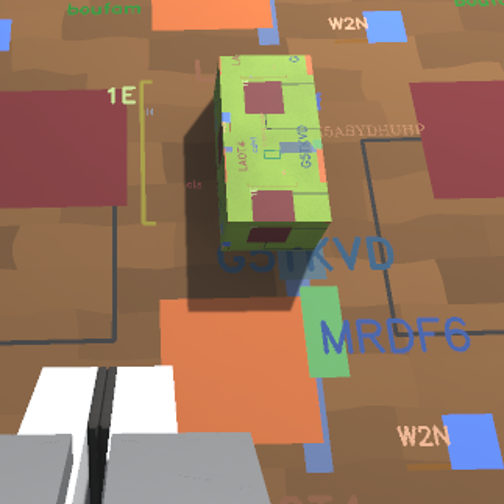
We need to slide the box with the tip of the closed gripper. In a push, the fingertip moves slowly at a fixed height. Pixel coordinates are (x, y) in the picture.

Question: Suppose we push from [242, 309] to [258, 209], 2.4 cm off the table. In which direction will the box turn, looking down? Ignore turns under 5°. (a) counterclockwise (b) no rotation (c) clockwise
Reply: b
